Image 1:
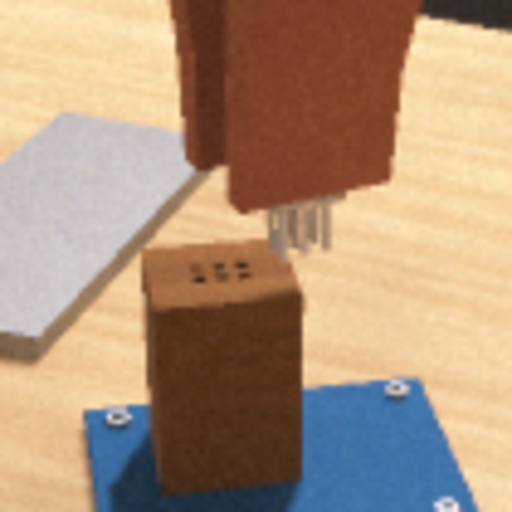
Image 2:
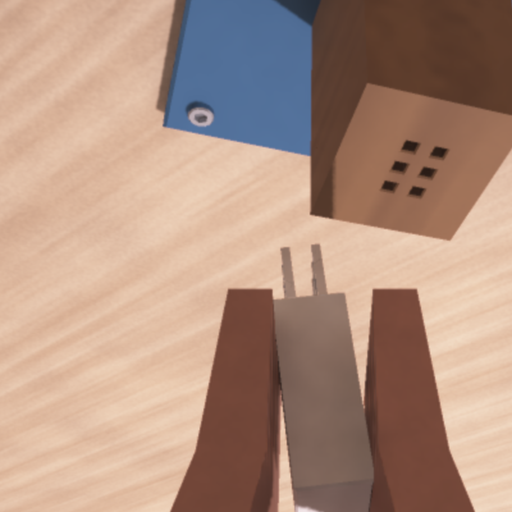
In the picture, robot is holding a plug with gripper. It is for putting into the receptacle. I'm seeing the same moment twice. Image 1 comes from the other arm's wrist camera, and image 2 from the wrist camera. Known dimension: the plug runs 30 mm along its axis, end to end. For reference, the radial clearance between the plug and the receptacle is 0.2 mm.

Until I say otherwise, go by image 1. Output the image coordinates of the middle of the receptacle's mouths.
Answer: (220, 272)
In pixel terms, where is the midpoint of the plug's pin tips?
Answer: (299, 250)
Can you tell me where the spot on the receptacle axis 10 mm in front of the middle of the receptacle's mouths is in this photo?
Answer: (219, 214)
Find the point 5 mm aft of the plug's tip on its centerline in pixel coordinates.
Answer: (298, 218)
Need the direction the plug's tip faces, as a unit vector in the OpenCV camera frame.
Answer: [-0.01, 0.91, 0.42]
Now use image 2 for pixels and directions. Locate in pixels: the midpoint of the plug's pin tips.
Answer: (300, 265)
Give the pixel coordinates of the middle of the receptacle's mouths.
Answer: (413, 170)
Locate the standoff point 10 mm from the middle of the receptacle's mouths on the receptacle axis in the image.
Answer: (417, 238)
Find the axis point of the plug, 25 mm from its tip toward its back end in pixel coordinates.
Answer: (328, 461)
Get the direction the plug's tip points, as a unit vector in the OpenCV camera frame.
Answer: [-0.13, -0.87, 0.48]
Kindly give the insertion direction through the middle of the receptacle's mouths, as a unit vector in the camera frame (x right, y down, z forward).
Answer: [0.00, -0.86, 0.51]
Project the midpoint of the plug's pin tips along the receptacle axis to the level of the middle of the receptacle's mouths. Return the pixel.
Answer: (301, 208)
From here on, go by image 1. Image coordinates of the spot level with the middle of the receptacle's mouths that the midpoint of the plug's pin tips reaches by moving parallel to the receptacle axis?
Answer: (298, 301)
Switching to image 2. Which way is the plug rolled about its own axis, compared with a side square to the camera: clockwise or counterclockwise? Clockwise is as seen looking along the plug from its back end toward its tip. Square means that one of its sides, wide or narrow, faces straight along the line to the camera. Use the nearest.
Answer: clockwise
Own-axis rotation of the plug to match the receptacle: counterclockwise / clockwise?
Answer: clockwise
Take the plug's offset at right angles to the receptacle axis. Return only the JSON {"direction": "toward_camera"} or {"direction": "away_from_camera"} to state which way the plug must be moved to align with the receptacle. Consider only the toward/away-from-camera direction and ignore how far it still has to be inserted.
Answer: {"direction": "toward_camera"}
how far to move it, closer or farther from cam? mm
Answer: closer, 6.1 mm
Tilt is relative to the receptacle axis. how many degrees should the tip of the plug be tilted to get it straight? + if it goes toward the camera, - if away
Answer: -2°
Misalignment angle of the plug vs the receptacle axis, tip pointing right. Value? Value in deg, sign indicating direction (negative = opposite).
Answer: -7
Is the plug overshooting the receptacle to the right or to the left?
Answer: left
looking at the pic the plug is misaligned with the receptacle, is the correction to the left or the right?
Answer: to the right
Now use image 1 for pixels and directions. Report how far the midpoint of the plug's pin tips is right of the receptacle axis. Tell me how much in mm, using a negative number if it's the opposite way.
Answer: 11.8
